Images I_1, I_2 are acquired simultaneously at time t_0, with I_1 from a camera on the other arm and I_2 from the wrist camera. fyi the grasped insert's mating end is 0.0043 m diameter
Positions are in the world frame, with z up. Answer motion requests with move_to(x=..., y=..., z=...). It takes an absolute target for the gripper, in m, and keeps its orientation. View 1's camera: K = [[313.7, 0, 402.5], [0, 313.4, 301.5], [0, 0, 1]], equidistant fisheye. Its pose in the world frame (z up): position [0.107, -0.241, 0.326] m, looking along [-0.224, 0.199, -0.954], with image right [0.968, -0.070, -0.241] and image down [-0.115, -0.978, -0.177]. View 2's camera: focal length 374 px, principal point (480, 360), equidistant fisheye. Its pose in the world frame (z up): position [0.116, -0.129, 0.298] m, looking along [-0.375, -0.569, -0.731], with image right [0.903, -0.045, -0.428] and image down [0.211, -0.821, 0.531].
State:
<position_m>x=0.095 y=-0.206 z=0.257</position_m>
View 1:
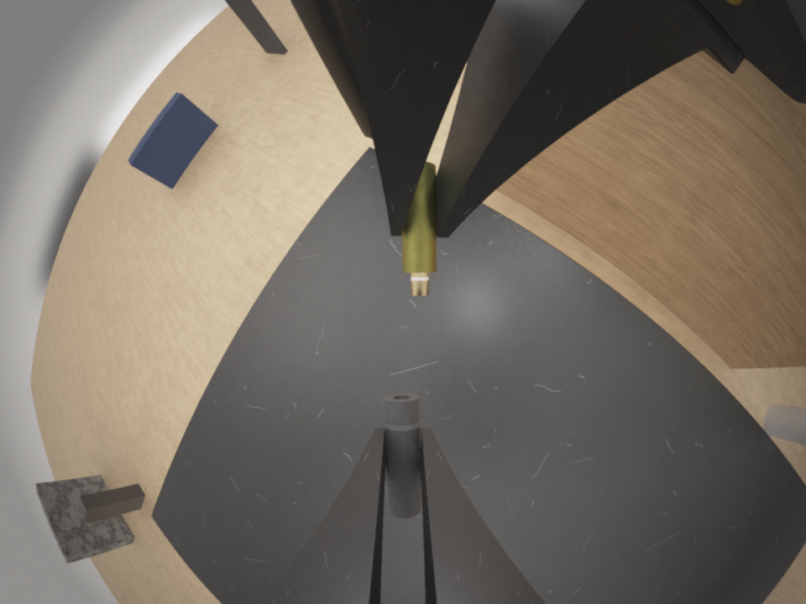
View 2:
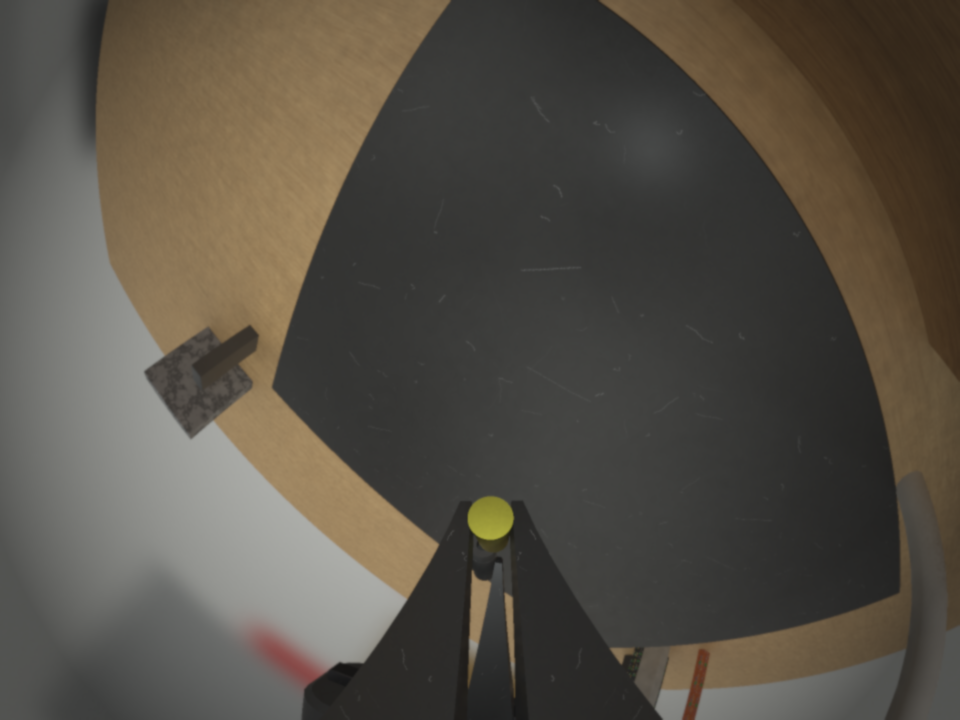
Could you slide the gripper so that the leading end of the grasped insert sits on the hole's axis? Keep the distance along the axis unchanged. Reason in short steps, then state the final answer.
Now at x=0.095 y=-0.206 z=0.257
Move by x=-0.007 y=0.001 z=-0.006
x: 0.095 - 0.007 = 0.088
y: -0.206 + 0.001 = -0.205
z: 0.257 - 0.006 = 0.251
Answer: move_to(x=0.088, y=-0.205, z=0.251)
